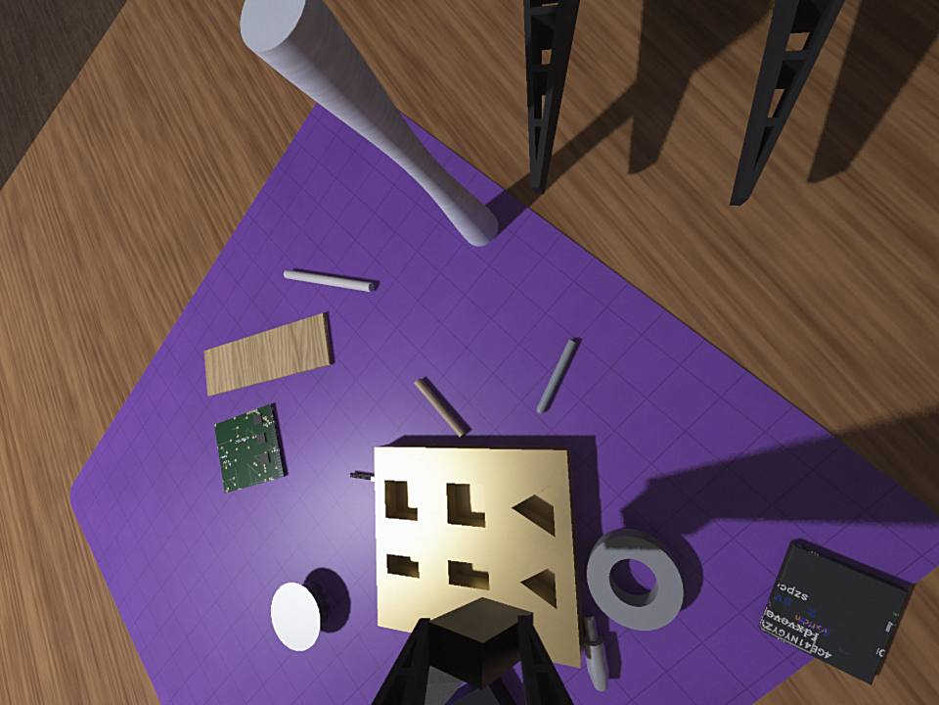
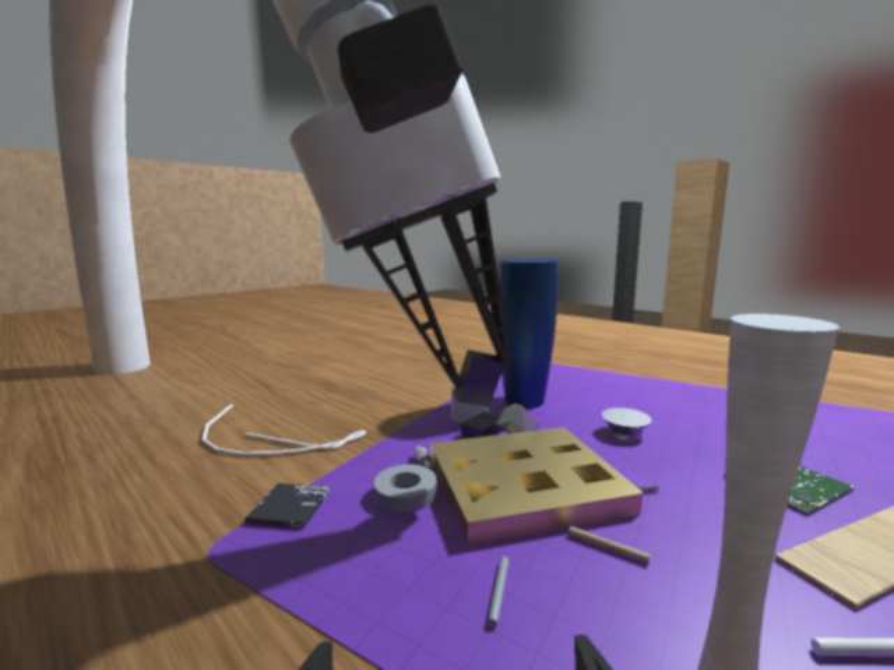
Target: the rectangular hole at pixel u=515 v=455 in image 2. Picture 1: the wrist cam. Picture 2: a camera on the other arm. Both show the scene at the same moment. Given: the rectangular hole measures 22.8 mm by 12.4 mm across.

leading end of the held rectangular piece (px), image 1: [506, 622]
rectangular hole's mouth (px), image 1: [468, 574]
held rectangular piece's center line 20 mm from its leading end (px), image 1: [475, 640]
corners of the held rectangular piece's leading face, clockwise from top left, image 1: [482, 596], [533, 612], [533, 651], [481, 631]
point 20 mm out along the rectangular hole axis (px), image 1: [452, 594]
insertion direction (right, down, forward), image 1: [0.37, 0.07, 0.93]
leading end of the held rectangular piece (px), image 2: [471, 399]
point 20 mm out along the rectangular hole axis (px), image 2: [516, 429]
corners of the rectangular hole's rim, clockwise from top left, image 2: [497, 453], [526, 449], [534, 457], [503, 461]
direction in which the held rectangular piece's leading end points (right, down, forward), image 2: [-0.28, 0.91, 0.31]
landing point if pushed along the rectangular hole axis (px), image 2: [471, 467]
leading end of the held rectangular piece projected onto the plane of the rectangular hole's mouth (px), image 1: [534, 566]

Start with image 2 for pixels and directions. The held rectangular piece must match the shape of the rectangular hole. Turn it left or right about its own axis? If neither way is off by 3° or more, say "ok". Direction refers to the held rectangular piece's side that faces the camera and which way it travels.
ok

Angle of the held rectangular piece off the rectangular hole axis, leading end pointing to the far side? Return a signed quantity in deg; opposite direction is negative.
4

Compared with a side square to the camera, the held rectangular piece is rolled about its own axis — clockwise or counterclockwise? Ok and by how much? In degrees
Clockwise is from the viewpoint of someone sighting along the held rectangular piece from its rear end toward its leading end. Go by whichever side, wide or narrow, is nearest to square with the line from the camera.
counterclockwise, 25°

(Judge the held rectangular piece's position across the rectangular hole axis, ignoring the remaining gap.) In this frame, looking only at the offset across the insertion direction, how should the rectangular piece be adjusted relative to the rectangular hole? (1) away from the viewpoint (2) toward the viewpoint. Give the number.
1

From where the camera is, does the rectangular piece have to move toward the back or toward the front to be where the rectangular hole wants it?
back

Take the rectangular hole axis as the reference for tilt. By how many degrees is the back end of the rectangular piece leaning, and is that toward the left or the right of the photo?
18°, toward the right.

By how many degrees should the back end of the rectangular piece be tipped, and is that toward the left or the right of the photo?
18°, toward the left.
